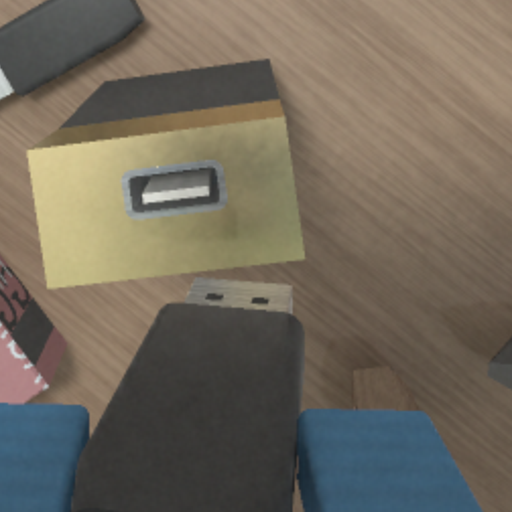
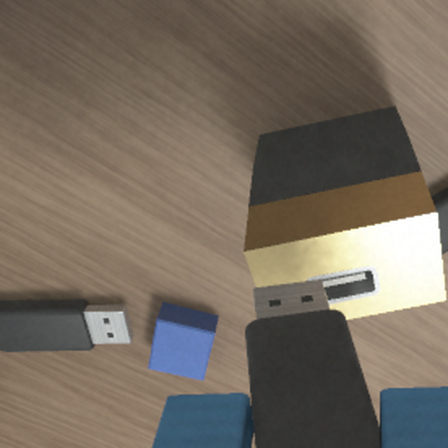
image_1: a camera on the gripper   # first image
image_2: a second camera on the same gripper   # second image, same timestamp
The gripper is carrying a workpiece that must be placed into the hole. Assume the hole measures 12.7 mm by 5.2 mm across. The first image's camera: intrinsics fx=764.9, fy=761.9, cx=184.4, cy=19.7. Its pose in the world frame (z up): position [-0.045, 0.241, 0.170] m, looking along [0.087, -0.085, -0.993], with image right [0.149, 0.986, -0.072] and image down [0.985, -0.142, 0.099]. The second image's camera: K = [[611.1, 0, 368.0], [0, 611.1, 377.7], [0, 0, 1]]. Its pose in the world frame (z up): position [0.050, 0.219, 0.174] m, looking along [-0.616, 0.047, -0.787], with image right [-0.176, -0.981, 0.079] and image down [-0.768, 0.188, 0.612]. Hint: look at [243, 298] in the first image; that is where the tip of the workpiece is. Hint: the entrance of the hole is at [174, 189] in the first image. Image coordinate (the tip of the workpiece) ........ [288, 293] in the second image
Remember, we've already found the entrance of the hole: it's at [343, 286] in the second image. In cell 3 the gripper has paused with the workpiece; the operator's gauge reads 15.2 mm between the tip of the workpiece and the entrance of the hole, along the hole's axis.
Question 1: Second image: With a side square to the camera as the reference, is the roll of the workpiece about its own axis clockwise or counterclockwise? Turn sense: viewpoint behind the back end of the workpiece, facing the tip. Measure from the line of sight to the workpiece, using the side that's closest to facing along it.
clockwise

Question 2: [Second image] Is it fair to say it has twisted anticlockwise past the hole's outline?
No

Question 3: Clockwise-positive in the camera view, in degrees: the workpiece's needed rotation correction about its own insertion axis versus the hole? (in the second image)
-9°

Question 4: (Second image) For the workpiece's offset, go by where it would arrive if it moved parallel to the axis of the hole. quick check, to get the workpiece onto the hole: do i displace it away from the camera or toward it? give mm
away from the camera, 9.1 mm

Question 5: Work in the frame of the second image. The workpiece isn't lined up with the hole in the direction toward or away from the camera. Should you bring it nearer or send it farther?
Farther

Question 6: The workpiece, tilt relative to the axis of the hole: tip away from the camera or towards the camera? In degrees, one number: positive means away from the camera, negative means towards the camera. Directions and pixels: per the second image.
1

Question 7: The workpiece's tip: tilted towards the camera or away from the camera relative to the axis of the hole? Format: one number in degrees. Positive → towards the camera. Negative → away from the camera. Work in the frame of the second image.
-1

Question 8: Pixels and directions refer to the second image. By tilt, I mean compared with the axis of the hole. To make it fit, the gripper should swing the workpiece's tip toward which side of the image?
Right

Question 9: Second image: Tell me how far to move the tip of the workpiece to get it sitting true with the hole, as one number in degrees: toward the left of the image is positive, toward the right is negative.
-6°
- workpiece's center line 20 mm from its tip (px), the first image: [218, 381]
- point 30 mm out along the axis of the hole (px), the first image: [146, 261]
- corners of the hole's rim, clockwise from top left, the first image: [127, 177], [215, 166], [220, 202], [133, 213]
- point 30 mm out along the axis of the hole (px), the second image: [354, 386]
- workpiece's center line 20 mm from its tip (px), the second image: [303, 365]
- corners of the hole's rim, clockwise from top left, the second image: [309, 281], [371, 269], [376, 290], [315, 302]
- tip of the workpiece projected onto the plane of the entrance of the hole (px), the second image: [289, 249]
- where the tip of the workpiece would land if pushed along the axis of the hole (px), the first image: [243, 256]

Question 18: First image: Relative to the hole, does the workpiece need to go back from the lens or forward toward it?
Forward toward the lens, 7.6 mm.

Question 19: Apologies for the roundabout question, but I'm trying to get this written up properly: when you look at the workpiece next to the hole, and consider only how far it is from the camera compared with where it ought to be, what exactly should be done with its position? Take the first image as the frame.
Move it closer to the camera
